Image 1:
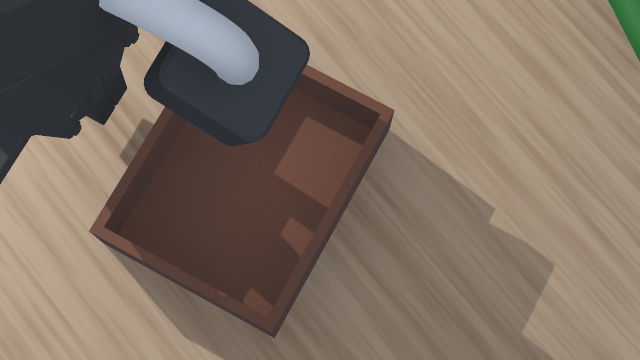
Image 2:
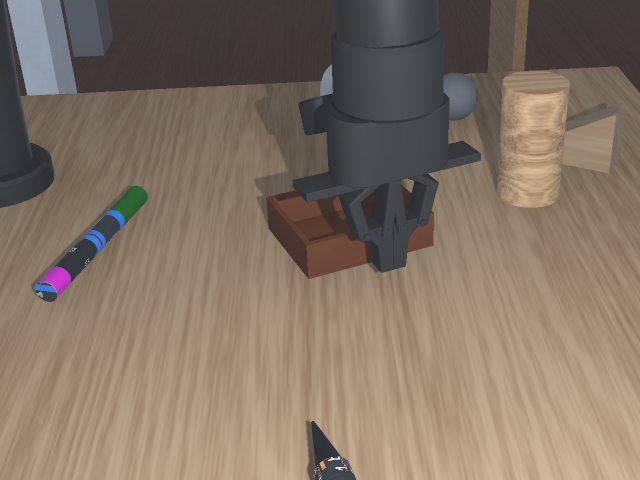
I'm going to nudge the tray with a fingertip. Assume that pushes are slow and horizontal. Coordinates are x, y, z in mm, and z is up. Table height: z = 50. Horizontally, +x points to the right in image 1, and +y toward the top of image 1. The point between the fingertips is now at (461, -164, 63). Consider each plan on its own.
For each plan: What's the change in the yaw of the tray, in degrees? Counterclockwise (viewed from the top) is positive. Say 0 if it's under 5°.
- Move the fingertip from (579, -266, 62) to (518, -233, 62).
-16
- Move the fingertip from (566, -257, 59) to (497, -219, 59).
-31
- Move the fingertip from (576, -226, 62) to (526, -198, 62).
0
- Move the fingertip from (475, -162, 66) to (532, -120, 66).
-13
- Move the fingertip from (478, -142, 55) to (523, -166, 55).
-16
